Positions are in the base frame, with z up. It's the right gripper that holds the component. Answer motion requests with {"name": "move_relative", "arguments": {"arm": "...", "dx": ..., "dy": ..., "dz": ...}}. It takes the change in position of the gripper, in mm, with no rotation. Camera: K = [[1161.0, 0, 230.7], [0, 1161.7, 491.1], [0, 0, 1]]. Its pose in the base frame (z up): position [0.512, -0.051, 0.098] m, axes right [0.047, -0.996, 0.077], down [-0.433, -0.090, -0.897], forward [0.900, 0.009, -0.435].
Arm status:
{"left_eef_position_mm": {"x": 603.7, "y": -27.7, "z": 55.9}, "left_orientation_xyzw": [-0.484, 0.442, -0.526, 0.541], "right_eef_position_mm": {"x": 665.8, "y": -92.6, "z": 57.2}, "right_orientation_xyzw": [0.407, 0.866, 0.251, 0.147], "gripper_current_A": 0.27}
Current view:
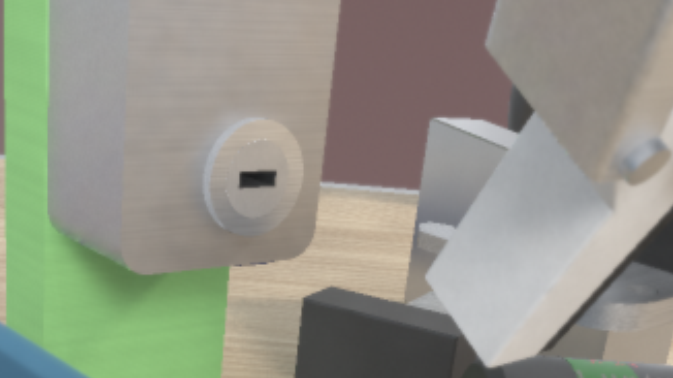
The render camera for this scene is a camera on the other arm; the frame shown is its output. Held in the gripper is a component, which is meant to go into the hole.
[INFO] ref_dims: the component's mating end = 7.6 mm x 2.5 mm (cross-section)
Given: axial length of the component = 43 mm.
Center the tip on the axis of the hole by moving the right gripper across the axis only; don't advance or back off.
{"name": "move_relative", "arguments": {"arm": "right", "dx": 0.0, "dy": 0.0, "dz": -0.9}}

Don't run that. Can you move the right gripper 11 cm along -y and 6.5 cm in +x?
{"name": "move_relative", "arguments": {"arm": "right", "dx": 65.0, "dy": -110.0, "dz": 0.0}}

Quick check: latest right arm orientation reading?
[0.407, 0.866, 0.251, 0.147]
